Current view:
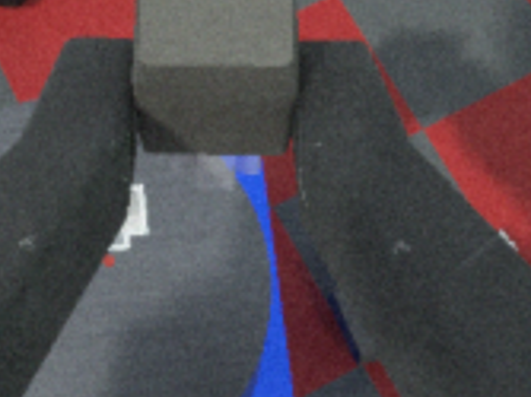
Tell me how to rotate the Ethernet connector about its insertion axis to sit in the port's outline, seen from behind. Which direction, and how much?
Counterclockwise, 7 degrees
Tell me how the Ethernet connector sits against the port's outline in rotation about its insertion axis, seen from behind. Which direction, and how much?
Clockwise, 7 degrees
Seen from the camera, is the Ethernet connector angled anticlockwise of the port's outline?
No
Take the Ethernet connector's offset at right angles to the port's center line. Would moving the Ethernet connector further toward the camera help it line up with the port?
No
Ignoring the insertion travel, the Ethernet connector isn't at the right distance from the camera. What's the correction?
Move it farther from the camera.
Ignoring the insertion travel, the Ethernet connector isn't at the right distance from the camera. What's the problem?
It's too close to the camera.
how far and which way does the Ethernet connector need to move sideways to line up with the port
17.5 mm left
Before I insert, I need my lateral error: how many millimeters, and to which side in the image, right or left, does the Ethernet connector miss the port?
17.5 mm, right
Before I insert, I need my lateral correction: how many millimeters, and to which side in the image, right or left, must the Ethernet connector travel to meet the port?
17.5 mm, left
